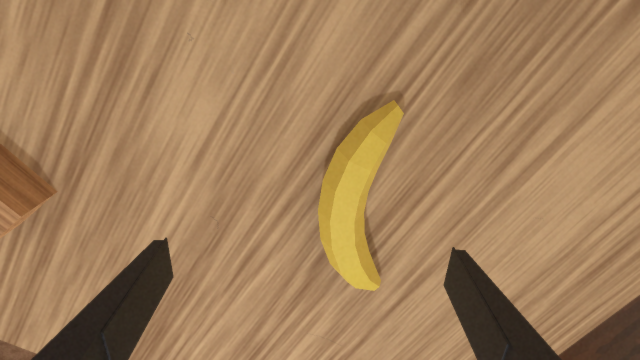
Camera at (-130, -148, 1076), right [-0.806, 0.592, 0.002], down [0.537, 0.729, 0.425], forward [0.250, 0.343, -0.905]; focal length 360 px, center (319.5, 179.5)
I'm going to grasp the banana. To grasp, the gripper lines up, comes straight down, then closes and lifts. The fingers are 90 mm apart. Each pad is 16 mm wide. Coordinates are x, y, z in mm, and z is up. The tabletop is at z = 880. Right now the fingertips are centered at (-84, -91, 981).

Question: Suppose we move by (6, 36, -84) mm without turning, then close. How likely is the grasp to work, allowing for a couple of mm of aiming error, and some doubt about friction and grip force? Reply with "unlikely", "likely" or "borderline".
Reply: borderline

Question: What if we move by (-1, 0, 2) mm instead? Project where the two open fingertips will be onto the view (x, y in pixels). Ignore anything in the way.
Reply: (169, 260) and (451, 269)
